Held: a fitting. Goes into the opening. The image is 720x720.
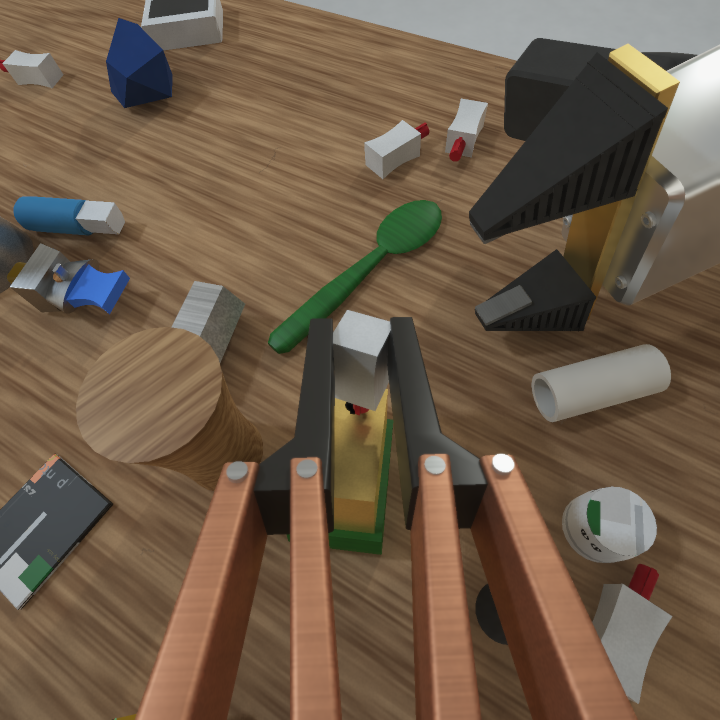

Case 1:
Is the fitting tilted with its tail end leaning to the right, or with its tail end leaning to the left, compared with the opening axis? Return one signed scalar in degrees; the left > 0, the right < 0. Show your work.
Tip at [361, 406]
30 mm back along its center line: [361, 352]
If it were straight, that would be at [360, 345]
The difference has a component of 1.0 px to the right
At about 3.09 px/mm, that's 1.0 / 3.09 = 0.3 mm
Its tail end leans asin(0.3 / 30) = 1° that way, so its tip points to the left
Final answer: -1
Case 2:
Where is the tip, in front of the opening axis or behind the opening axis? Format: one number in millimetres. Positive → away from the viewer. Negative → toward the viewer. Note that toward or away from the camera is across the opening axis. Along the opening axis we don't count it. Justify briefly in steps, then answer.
Tip at [361, 406], opening at [354, 405]
Gap along the axis ≈ 3.0 mm
Pushed straight in, it lands at [362, 411]
Its miss has a component of 6.6 px toward the viewer
Scale that way ≈ 2.02 px/mm
Offset = 6.6 / 2.02 = 3.3 mm
Final answer: -3.3
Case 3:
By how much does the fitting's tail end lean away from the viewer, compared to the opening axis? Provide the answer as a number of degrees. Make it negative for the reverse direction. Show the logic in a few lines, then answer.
If it were straight, the fitting would be seen about 41° from end-on
It's seen about 35° from end-on
Its tail end leans 41 - 35 = 6° toward the viewer, so its tip points away from the viewer
Final answer: -6
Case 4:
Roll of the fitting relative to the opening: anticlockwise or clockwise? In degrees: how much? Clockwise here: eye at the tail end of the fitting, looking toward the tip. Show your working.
Across its tip, its midline runs from [353, 403] to [370, 409]
Matched to the opening, that would run from [353, 405] to [370, 407]
So it's rolled about 15° clockwise
Final answer: Clockwise, 15°
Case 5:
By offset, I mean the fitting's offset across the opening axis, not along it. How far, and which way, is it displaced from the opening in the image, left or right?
2.9 mm right
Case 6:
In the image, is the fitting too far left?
No
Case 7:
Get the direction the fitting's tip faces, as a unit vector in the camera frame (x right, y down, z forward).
[0.01, 0.65, 0.76]
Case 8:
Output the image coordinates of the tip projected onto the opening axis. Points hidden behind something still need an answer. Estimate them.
[353, 399]
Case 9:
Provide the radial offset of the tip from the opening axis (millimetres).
4.4 mm
